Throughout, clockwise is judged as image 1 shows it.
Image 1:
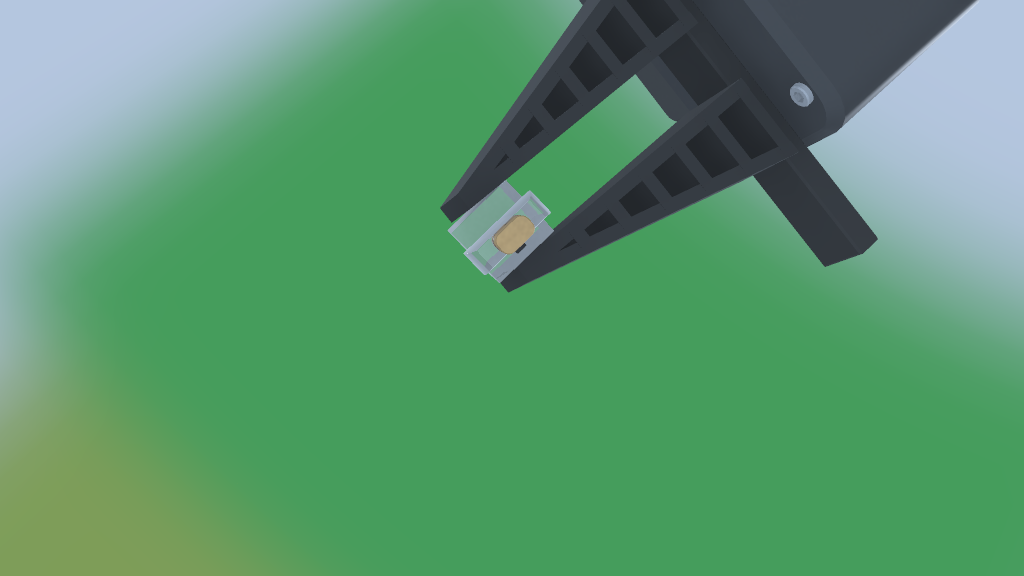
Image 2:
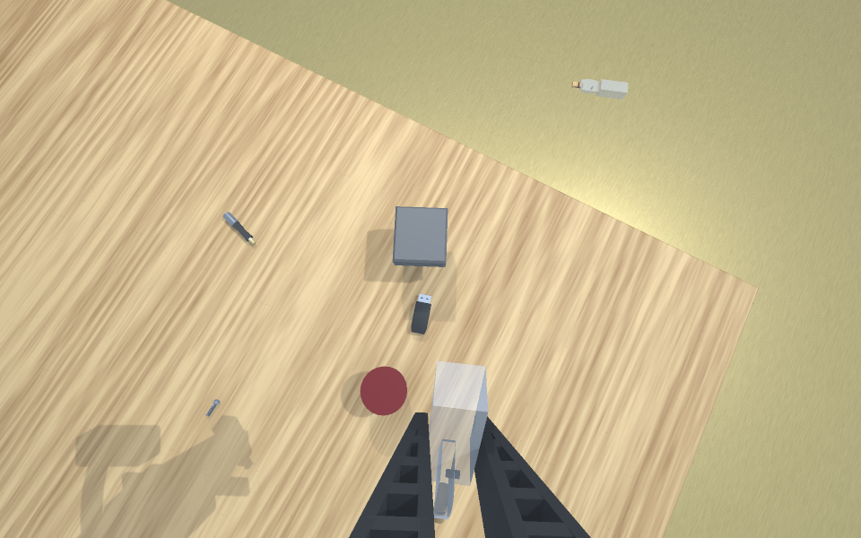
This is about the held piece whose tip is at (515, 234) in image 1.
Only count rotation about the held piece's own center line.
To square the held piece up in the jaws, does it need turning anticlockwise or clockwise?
clockwise
